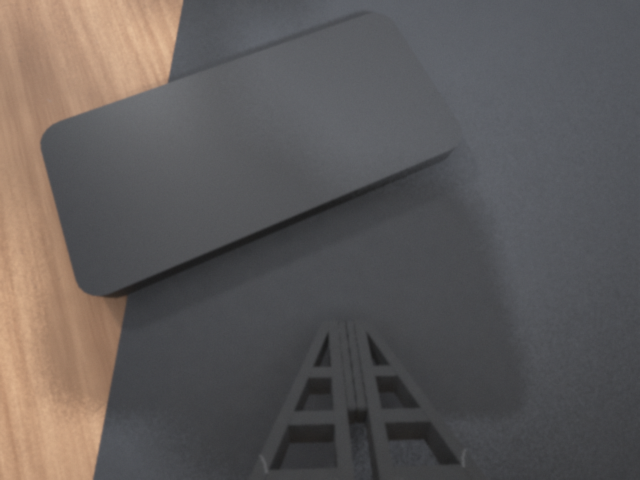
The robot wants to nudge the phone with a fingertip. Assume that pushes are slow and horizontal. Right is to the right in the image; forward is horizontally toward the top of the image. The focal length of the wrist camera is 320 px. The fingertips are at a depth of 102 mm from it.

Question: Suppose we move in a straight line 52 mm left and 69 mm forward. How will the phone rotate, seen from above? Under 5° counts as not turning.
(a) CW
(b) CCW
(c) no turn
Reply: a
